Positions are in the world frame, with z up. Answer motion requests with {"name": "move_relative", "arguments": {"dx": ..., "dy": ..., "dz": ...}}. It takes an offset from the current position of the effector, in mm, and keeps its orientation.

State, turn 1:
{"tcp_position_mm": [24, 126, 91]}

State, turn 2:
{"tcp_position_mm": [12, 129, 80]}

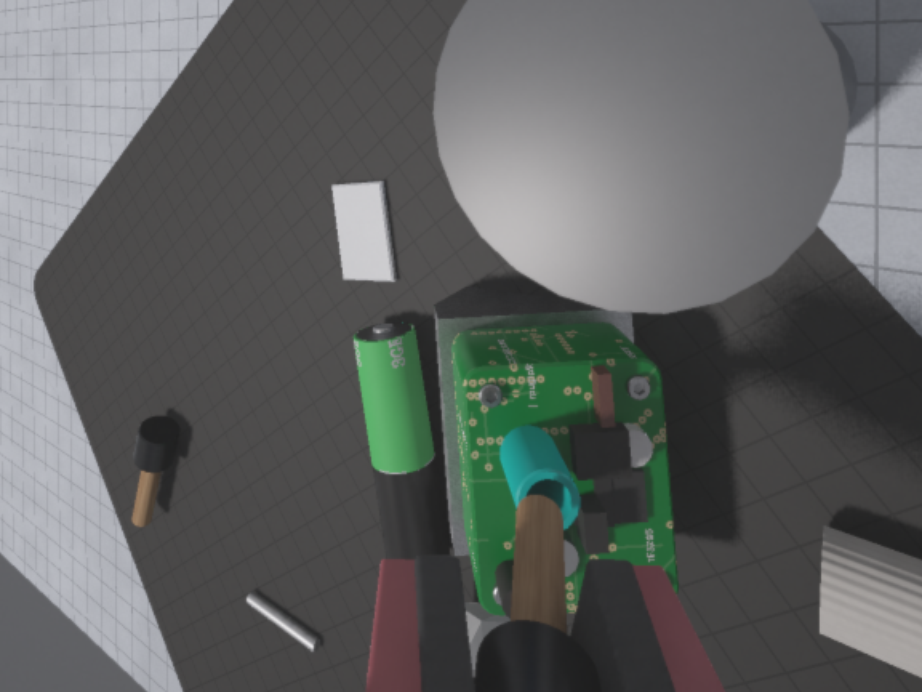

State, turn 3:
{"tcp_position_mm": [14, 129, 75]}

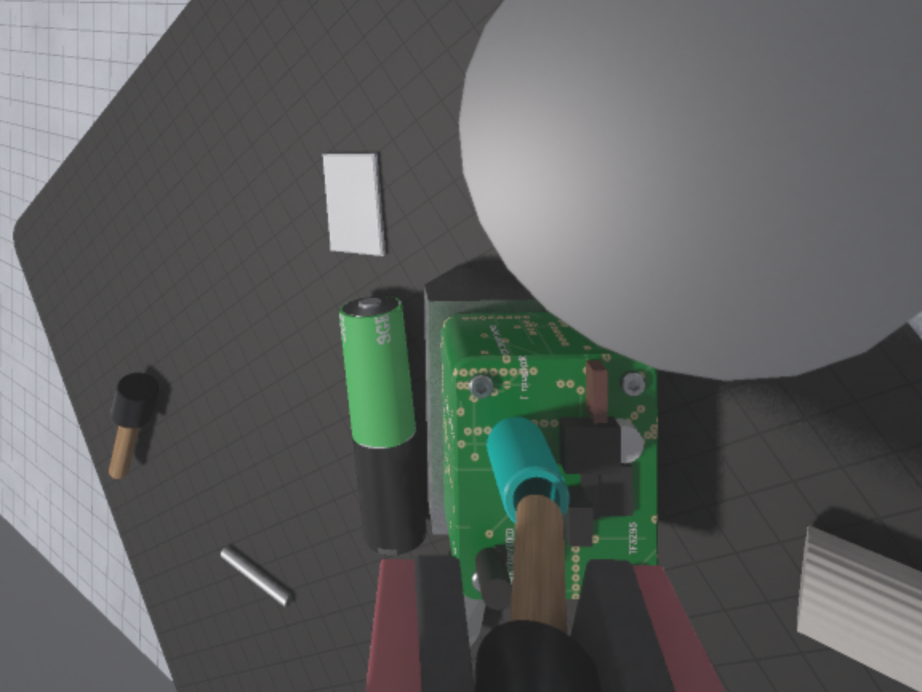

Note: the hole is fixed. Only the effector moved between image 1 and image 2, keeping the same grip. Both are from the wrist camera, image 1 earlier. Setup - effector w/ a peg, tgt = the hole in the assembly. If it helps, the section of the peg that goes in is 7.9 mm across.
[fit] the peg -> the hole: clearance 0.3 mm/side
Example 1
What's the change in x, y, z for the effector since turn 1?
[-10, 3, -16]

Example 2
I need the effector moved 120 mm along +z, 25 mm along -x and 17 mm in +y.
{"name": "move_relative", "arguments": {"dx": -25, "dy": 17, "dz": 120}}
